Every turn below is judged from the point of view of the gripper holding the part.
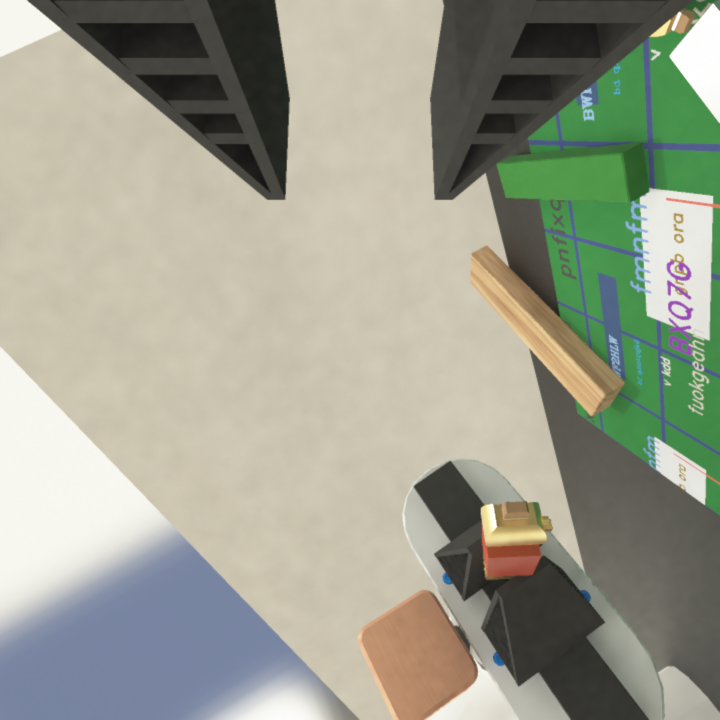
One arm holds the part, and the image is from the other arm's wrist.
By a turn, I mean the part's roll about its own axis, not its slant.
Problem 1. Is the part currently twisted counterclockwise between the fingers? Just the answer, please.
Yes
